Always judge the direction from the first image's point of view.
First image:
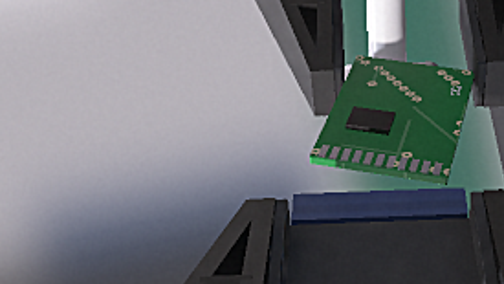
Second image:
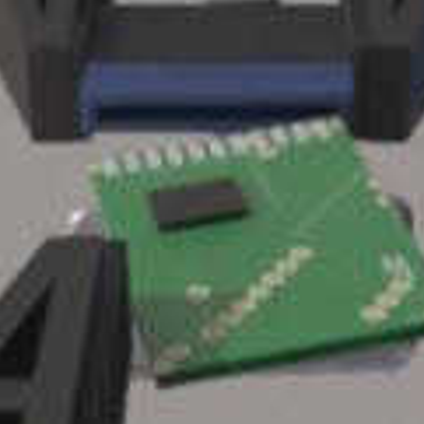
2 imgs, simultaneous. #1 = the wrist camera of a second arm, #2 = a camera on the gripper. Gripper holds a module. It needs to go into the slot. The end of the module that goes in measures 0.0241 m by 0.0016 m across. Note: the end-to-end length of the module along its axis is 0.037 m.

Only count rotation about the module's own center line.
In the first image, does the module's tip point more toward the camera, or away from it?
Toward
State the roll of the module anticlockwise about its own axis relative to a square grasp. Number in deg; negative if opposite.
-4
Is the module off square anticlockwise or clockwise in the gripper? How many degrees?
4° clockwise
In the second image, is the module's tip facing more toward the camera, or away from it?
Away
